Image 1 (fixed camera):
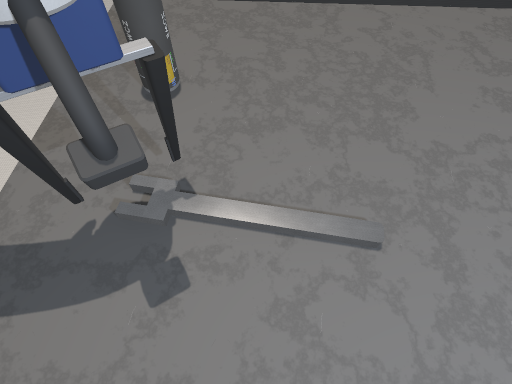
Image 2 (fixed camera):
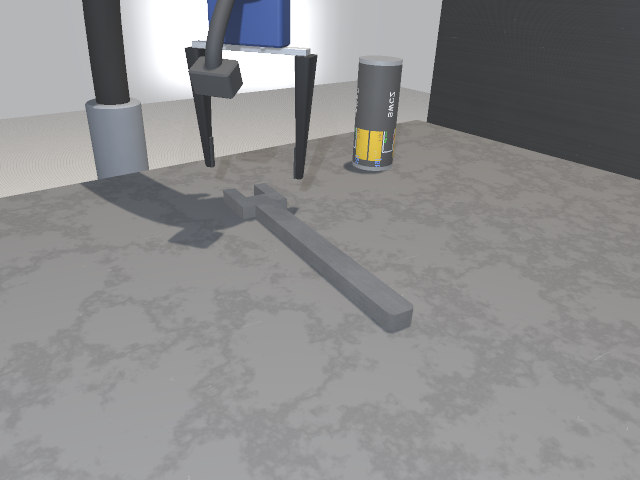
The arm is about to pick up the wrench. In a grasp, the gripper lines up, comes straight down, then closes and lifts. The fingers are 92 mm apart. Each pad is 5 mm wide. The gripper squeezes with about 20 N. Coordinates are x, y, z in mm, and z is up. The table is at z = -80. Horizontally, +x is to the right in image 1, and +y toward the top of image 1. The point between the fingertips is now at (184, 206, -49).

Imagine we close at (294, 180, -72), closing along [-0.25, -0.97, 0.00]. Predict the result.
It's held firmly, and lifts cleanly.
